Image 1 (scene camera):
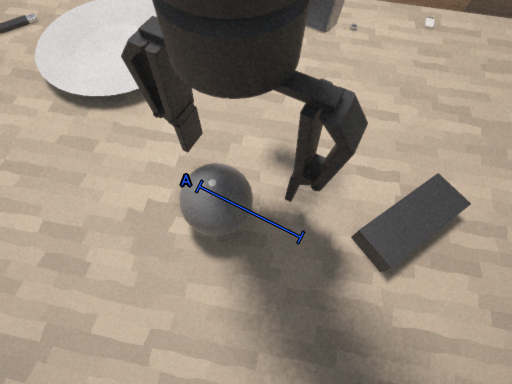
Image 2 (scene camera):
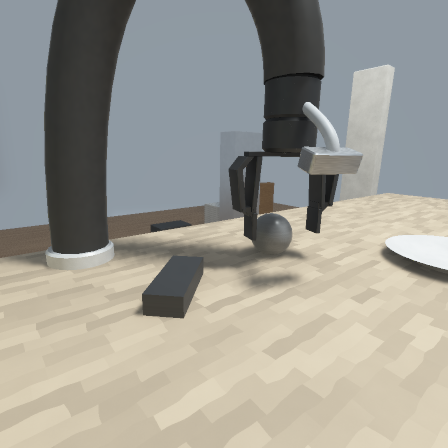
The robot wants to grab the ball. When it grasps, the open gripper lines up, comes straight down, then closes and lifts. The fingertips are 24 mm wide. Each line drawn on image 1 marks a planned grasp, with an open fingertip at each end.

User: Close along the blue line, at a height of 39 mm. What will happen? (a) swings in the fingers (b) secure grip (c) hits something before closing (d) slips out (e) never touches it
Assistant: c
